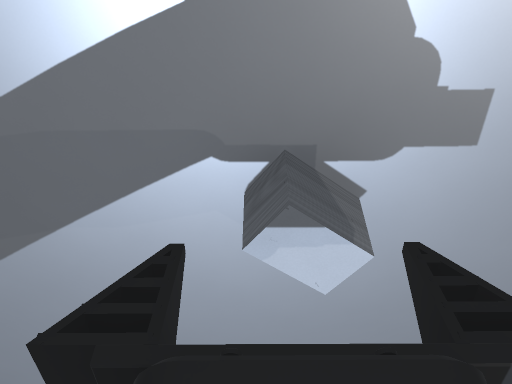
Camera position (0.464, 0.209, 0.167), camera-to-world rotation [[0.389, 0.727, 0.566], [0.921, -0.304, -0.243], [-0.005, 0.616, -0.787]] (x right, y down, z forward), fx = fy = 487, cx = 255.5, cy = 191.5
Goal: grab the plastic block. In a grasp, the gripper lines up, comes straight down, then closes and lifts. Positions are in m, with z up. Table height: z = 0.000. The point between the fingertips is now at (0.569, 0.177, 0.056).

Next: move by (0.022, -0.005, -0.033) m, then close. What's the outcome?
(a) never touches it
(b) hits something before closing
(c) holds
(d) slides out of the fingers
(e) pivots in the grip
c

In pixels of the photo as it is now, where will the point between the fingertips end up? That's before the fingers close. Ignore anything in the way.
(296, 227)

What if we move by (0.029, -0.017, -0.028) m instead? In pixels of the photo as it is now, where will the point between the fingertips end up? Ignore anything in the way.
(275, 256)

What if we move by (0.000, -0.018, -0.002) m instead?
(241, 259)
